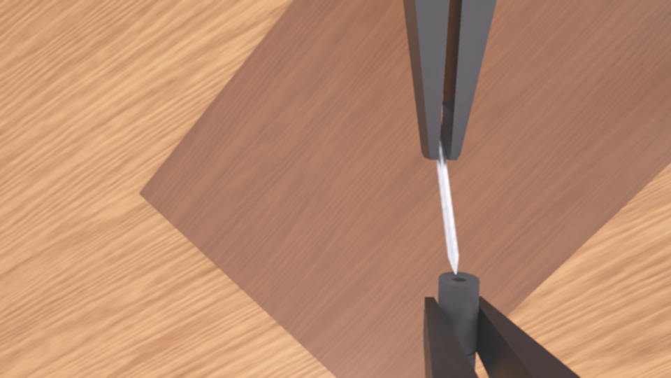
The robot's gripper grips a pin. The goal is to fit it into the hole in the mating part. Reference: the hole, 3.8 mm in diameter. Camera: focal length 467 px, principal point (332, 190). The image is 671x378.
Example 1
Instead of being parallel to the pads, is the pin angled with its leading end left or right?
right
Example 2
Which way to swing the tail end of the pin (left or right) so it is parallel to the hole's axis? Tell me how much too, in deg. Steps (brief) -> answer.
Leading end at (455, 274)
30 mm back along its center line: (443, 177)
If it were straight, that would be at (459, 170)
The difference has a component of 17.1 px left
At about 3.52 px/mm, that's 17.1 / 3.52 = 4.9 mm
Its tail end leans asin(4.9 / 30) = 9° that way, so its leading end points right
So: right, 9 degrees
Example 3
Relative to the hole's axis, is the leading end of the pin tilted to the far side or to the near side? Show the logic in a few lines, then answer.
If it were straight, the pin would be seen about 69° from end-on
It's seen about 101° from end-on
Its tail end leans 101 - 69 = 32° to the far side, so its leading end points to the near side
So: near side
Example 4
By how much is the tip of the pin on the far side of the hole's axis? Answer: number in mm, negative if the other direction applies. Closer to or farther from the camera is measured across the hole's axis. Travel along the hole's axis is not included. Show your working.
Leading end at (455, 274), hole at (458, 278)
Gap along the axis ≈ 0.3 mm
Pushed straight in, it lands at (455, 274)
Its miss has a component of 3.5 px to the far side
Scale that way ≈ 1.28 px/mm
Offset = 3.5 / 1.28 = 2.7 mm
So: 2.7
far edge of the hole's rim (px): (459, 276)
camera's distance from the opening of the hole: 13.9 cm
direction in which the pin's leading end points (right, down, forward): [0.03, 0.93, -0.37]
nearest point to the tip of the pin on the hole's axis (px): (459, 277)
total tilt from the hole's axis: 33 degrees
